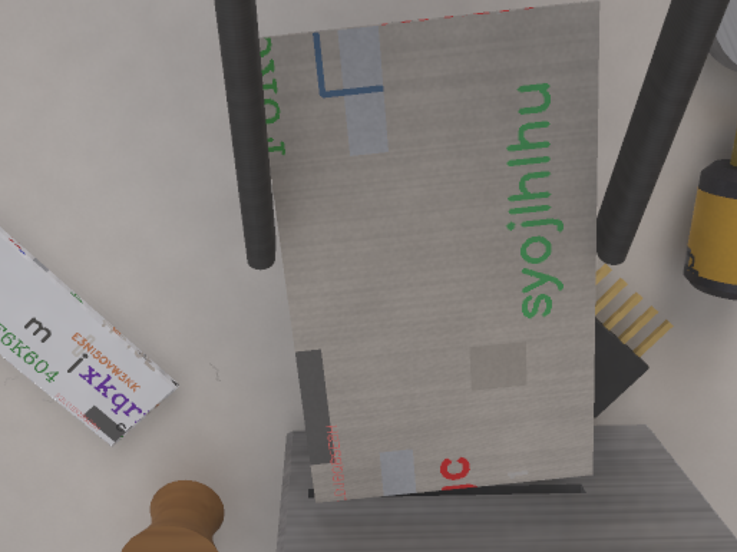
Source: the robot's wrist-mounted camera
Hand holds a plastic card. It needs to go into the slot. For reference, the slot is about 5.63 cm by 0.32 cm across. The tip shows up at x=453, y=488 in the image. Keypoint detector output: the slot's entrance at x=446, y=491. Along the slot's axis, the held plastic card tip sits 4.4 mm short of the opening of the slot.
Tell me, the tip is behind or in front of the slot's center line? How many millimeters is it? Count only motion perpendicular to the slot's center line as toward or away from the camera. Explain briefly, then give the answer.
Tip at x=453, y=488, slot at x=446, y=491
Gap along the axis ≈ 4.4 mm
Pushed straight in, it lands at x=452, y=507
Its miss has a component of 15.9 px toward the viewer
Scale that way ≈ 2.92 px/mm
Offset = 15.9 / 2.92 = 5.4 mm
So: in front, 5.4 mm

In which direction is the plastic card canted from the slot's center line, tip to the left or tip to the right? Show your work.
Tip at x=453, y=488
50 mm back along its center line: x=438, y=241
If it were straight, that would be at x=466, y=240
The difference has a component of 28.0 px to the left
At about 5.88 px/mm, that's 28.0 / 5.88 = 4.8 mm
Its rear end leans asin(4.8 / 50) = 6° that way, so its tip points to the right
So: right

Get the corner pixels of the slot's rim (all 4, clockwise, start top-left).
x=308, y=489, x=581, y=483, x=586, y=492, x=308, y=498

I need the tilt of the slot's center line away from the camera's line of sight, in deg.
56 deg

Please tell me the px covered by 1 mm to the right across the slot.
5.0

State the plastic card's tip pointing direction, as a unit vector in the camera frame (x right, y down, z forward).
[0.10, 0.93, 0.35]

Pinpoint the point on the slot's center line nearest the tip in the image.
x=447, y=472
